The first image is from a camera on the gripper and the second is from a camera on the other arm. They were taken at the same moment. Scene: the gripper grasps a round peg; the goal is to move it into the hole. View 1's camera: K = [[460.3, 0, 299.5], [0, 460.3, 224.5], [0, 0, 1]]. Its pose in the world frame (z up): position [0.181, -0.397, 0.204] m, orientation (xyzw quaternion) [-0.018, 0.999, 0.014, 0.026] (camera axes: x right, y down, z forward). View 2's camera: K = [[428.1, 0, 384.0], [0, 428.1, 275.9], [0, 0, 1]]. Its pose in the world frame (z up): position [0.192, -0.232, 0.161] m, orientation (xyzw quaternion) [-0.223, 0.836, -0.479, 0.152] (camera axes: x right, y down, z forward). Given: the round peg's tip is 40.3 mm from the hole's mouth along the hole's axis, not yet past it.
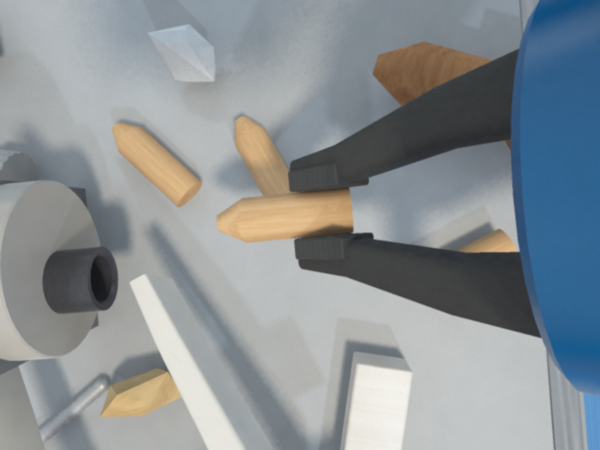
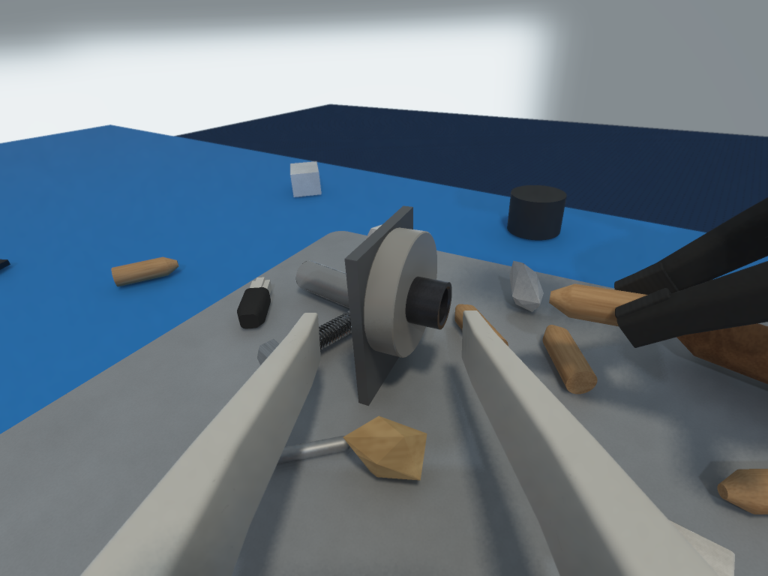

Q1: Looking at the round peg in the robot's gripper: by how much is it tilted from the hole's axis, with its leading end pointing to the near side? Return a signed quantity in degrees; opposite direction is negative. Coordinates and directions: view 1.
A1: 0
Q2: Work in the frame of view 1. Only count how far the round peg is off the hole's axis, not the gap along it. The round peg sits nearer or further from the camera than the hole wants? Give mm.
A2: Nearer, 5.5 mm.
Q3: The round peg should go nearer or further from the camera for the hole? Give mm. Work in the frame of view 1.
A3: Further, 5.5 mm.
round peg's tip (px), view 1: (218, 223)
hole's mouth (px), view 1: (103, 278)
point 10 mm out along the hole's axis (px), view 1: (133, 275)
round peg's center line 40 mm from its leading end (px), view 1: (347, 210)
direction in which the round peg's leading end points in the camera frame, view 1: [-0.99, 0.10, 0.06]
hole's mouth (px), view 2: (445, 305)
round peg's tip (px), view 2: (550, 297)
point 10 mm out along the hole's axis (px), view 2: (468, 310)
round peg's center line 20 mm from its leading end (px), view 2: (603, 305)
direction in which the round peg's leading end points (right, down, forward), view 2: [-0.92, -0.16, 0.37]
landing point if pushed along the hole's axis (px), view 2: (455, 280)
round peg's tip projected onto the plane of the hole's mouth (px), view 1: (92, 234)
